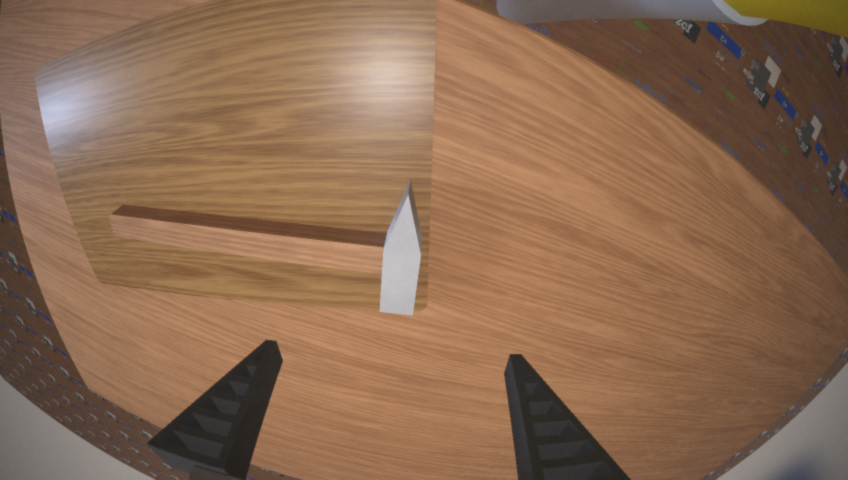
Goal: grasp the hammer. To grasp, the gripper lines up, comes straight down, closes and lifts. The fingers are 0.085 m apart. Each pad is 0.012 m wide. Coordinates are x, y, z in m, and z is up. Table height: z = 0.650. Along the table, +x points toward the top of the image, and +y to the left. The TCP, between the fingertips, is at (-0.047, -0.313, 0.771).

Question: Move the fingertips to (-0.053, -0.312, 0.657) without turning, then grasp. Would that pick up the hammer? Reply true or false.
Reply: true
